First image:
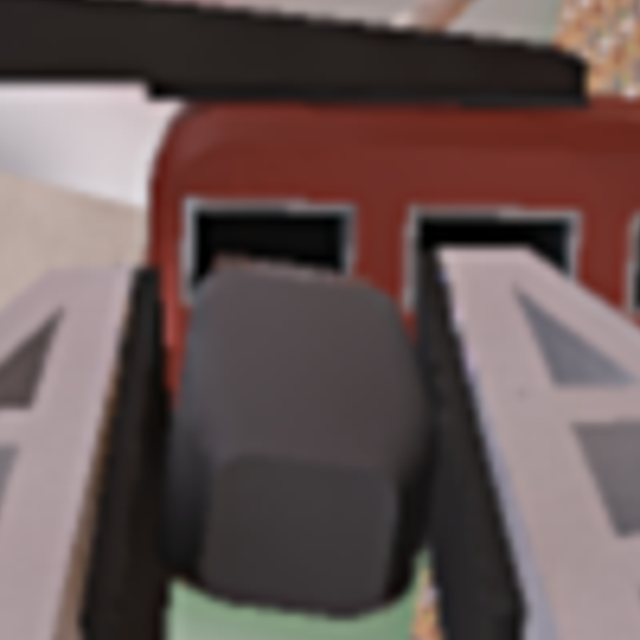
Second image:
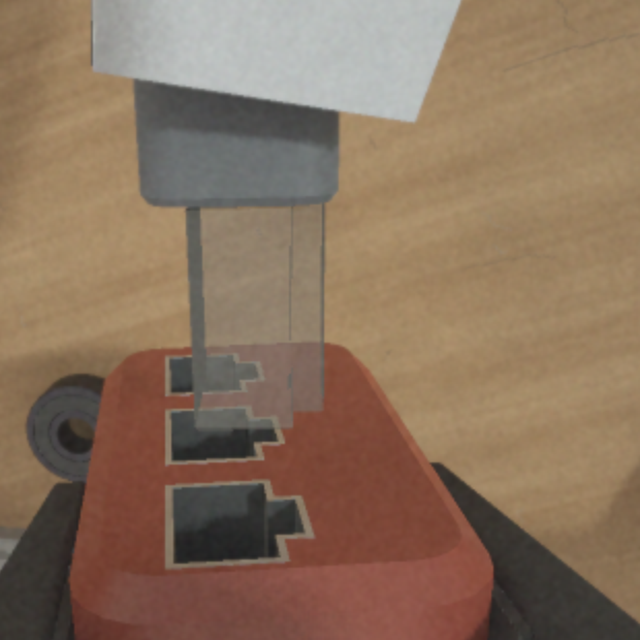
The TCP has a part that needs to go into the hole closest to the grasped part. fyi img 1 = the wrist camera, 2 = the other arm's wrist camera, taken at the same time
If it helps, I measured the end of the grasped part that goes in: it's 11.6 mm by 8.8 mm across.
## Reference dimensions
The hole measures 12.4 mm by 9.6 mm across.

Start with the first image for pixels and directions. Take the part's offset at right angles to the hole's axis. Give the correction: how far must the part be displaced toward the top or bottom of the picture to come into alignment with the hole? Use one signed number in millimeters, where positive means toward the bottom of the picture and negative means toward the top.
-2 mm

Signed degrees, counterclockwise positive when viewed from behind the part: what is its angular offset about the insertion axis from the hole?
-6

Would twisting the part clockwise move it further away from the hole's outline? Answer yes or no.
Yes

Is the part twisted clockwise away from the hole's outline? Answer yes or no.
Yes

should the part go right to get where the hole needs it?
no

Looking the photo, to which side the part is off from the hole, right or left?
Right
